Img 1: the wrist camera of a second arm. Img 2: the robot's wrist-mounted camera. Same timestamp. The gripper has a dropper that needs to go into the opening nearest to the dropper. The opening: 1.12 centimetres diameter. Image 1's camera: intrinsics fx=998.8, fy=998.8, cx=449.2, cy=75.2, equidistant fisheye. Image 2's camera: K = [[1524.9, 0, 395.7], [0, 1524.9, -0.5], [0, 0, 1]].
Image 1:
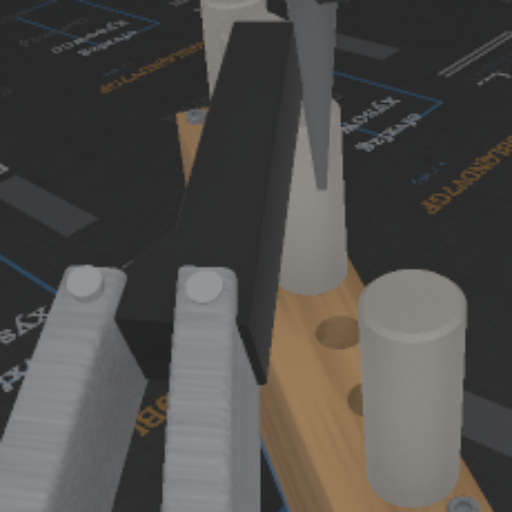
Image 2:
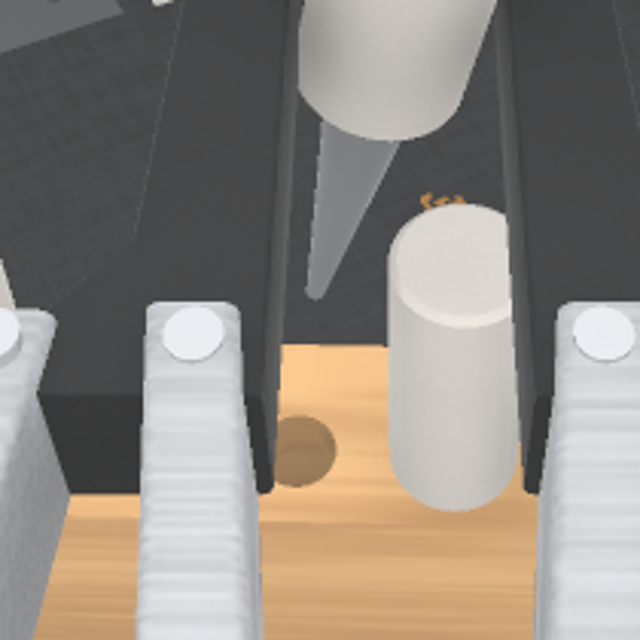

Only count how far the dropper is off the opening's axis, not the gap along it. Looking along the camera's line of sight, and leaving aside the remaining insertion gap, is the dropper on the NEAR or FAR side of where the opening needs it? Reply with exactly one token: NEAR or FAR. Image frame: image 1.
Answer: FAR

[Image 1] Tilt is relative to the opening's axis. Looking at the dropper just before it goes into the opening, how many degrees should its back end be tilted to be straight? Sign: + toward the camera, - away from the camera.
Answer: +11°

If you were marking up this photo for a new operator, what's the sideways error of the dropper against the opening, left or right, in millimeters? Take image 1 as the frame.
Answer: Left, 1.9 mm

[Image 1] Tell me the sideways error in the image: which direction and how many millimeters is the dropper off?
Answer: Left, 1.9 mm
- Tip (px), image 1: (321, 188)
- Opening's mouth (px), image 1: (339, 332)
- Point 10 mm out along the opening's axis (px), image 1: (337, 300)
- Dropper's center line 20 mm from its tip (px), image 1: (316, 97)
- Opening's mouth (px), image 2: (297, 450)
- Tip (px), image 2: (315, 292)
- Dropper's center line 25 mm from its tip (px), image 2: (347, 178)
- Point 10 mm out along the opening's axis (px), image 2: (294, 414)
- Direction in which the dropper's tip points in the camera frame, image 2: [-0.19, 0.66, 0.73]
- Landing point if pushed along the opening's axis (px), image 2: (325, 445)
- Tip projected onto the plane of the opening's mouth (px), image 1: (330, 322)

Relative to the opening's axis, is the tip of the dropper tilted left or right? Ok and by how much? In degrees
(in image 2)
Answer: 10° left

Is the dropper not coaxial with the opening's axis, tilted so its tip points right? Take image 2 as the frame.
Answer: No

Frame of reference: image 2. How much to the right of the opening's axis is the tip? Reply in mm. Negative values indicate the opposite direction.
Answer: 3.9

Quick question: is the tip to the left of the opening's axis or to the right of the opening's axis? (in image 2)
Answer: Right
